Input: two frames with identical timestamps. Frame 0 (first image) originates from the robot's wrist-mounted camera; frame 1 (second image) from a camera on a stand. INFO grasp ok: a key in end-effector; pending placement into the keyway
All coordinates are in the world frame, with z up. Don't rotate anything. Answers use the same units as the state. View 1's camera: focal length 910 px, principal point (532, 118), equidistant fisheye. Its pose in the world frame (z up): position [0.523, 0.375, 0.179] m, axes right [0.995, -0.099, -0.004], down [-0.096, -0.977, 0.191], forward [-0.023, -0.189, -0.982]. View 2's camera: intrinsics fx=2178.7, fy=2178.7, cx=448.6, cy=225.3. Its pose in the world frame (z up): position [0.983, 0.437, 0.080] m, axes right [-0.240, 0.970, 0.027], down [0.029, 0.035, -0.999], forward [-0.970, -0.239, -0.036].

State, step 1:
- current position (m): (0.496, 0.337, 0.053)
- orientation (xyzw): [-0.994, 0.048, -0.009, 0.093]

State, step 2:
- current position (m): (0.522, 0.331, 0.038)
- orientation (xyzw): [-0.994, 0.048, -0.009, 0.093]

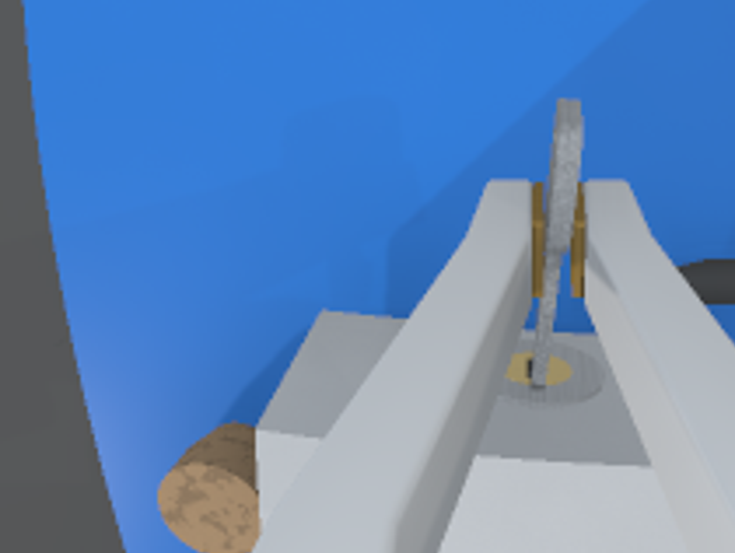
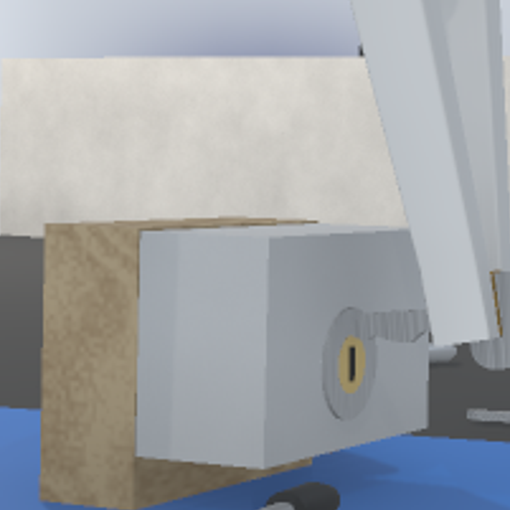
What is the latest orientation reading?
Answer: [-0.994, 0.048, -0.009, 0.093]

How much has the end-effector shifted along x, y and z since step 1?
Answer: (0.026, -0.006, -0.015)
